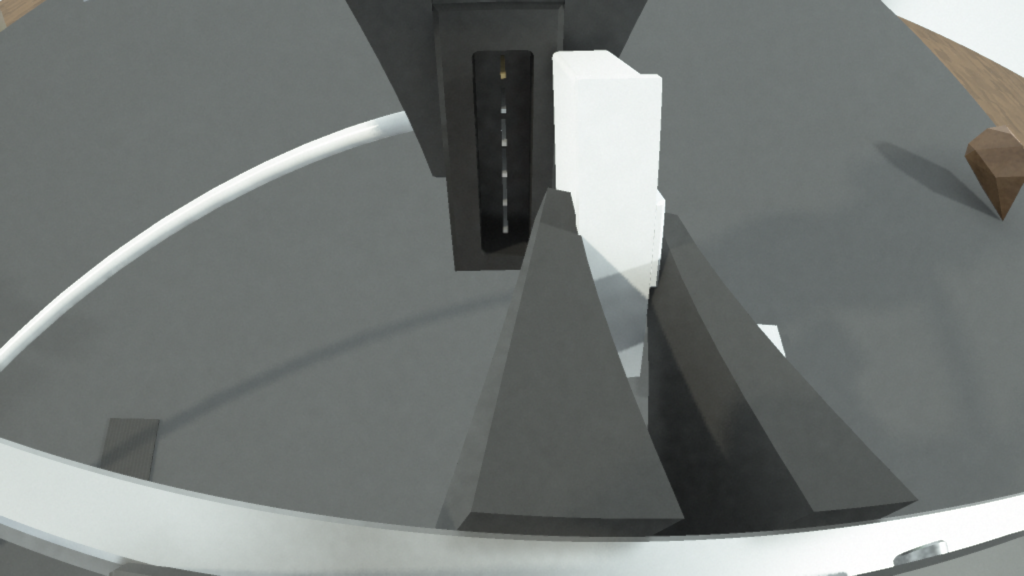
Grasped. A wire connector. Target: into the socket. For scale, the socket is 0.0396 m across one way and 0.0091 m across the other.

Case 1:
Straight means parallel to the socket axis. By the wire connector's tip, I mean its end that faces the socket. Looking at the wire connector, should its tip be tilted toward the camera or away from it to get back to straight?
toward

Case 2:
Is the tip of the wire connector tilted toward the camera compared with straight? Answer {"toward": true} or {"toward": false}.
{"toward": false}

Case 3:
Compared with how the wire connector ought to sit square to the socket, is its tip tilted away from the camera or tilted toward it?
Away from the camera

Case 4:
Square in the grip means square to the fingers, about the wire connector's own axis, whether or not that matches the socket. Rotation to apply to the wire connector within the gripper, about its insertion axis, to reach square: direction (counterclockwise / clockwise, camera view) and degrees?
clockwise, 16°

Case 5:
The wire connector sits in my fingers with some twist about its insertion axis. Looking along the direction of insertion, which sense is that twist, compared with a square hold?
Counterclockwise

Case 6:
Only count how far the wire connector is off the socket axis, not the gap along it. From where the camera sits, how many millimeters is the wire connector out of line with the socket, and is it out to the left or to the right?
12.1 mm, to the right

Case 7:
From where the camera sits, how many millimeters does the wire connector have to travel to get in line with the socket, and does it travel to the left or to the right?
12.1 mm, to the left

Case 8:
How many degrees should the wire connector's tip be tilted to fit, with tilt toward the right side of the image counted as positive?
3°

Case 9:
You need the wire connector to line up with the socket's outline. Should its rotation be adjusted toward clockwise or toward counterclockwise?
It should be adjusted toward clockwise.

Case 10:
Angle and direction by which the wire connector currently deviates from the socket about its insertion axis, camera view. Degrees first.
2° counterclockwise
